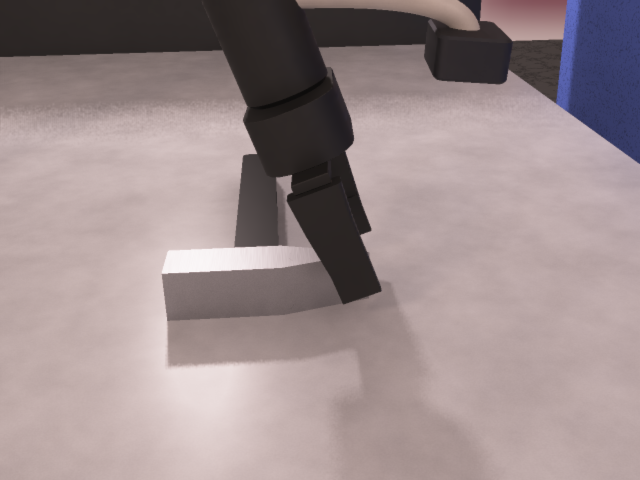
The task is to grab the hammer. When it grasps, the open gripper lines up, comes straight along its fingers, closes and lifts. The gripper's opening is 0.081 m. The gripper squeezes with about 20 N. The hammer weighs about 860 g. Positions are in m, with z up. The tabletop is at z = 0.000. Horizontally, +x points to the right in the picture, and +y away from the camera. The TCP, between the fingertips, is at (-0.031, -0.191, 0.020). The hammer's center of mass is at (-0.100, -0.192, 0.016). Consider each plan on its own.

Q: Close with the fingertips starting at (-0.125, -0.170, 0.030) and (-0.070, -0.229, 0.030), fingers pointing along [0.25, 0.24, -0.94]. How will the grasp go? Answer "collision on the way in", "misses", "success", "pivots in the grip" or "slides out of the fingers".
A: slides out of the fingers

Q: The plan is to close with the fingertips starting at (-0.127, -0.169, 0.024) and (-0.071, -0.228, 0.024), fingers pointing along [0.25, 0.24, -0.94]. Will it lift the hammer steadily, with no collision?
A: No

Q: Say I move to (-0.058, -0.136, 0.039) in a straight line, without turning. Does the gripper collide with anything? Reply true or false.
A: true
